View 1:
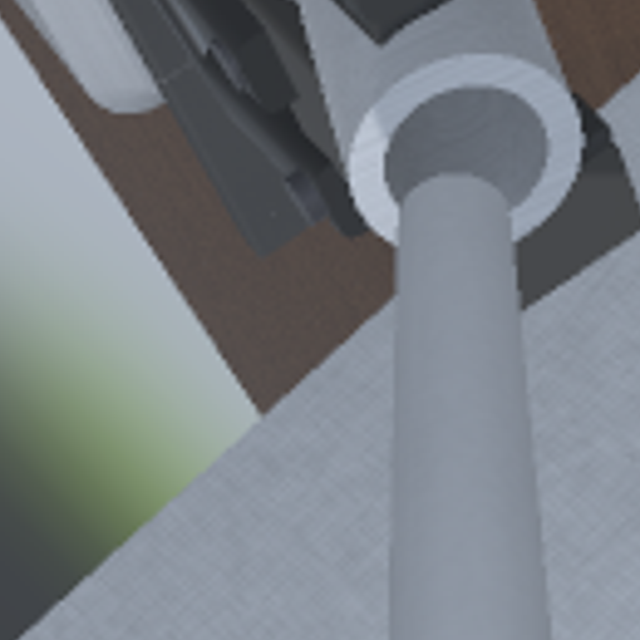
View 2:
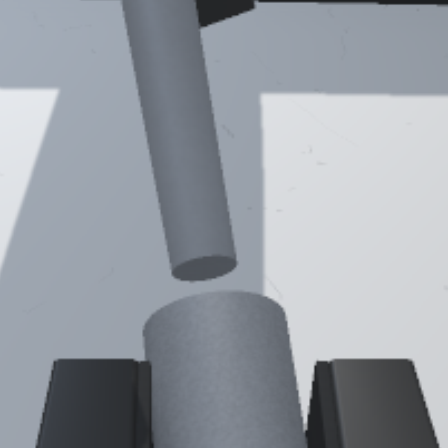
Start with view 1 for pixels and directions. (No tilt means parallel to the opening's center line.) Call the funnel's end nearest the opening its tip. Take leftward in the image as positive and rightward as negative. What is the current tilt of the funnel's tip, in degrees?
-9°
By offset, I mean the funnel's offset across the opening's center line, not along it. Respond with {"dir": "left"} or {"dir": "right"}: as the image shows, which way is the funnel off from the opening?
{"dir": "left"}
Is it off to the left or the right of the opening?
left
